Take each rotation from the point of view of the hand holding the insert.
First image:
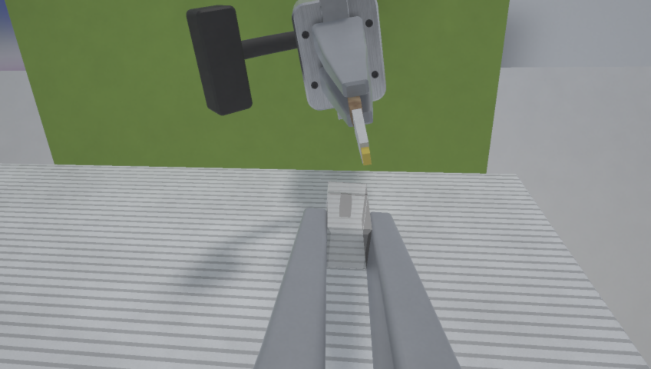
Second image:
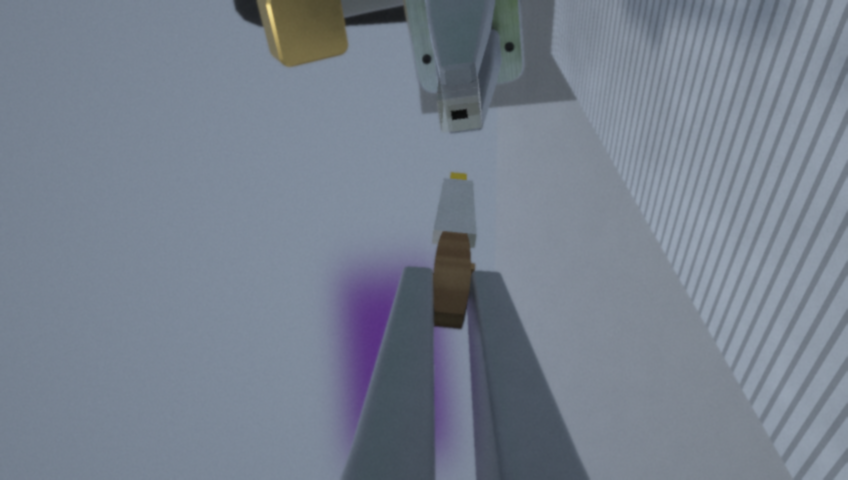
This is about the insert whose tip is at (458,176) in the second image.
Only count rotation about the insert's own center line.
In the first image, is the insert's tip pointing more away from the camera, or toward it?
Toward

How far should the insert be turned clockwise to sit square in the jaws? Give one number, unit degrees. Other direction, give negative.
0
